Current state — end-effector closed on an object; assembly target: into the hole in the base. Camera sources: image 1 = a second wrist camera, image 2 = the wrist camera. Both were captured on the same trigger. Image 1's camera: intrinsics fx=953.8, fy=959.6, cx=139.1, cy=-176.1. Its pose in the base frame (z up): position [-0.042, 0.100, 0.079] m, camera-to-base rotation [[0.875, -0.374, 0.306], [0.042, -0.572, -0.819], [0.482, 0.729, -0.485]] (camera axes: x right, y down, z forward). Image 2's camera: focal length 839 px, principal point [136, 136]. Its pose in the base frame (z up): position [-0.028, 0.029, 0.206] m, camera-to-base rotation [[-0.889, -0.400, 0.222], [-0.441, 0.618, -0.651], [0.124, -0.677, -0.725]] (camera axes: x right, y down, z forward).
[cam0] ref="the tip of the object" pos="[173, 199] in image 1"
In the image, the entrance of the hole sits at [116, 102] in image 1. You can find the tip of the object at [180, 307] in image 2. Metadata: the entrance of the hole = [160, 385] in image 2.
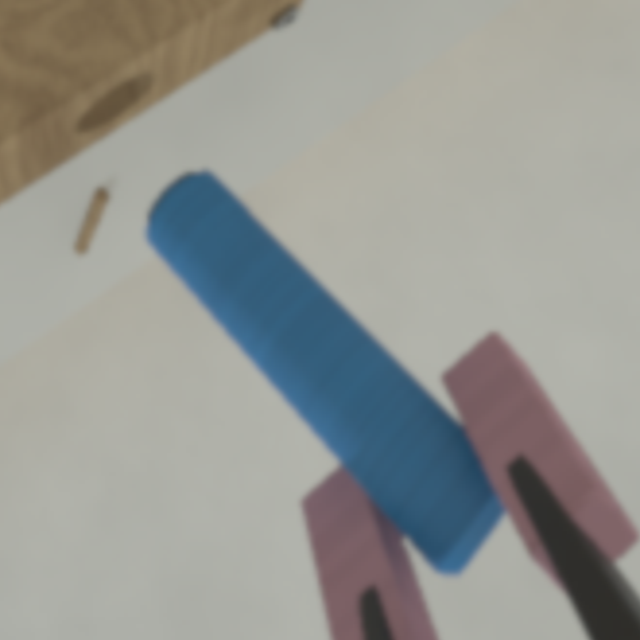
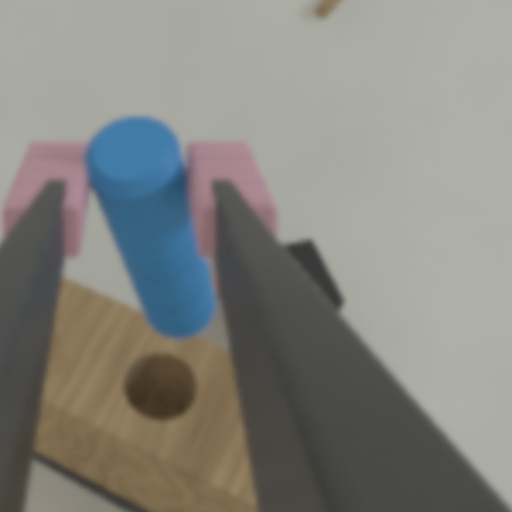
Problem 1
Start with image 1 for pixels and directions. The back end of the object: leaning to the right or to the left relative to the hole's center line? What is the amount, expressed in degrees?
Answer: 10° right
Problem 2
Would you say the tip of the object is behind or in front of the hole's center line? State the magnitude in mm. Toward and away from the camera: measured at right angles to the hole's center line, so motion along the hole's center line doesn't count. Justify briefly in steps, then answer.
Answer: Image 1: tip at [173, 199], hole at [116, 102]
Image 2: tip at [180, 307], hole at [160, 385]
Let g be the gap along the axis, d the offset away from image 1's camera, and s the offset to the right in image 1
s ≈ -0.8 mm
In image 1 it looks 18.7 mm out along the axis: 0.97 g + 0.26 d = 18.7
In image 2 it looks 16.8 mm out along the axis: 0.48 g + 0.87 d + 0.1 s = 16.8
Solving: g = 16.5 mm, d = 10.3 mm
Answer: 10.3 mm behind
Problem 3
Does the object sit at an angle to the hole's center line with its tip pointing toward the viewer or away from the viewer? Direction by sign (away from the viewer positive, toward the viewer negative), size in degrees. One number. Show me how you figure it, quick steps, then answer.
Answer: If it were straight, the object would be seen about 81° from end-on
It's seen about 68° from end-on
Its back end leans 81 - 68 = 13° toward the viewer, so its tip points away from the viewer
Answer: 13
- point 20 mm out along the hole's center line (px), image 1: [183, 206]
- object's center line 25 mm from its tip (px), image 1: [279, 313]
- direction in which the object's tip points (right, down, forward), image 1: [-0.64, -0.47, 0.60]
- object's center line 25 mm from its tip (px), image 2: [164, 256]
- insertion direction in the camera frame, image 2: [-0.05, 0.71, 0.70]
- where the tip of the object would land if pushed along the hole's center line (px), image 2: [174, 348]
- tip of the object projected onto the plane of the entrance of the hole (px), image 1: [120, 118]
